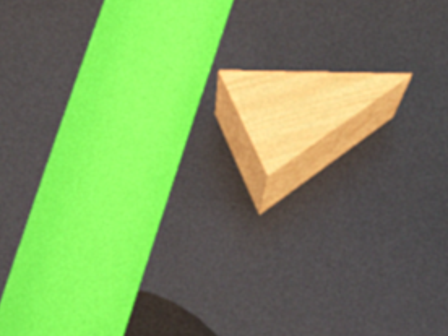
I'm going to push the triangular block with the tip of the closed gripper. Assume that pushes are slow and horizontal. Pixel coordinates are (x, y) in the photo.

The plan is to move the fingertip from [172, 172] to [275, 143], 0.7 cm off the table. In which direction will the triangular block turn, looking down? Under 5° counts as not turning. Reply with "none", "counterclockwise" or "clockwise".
none
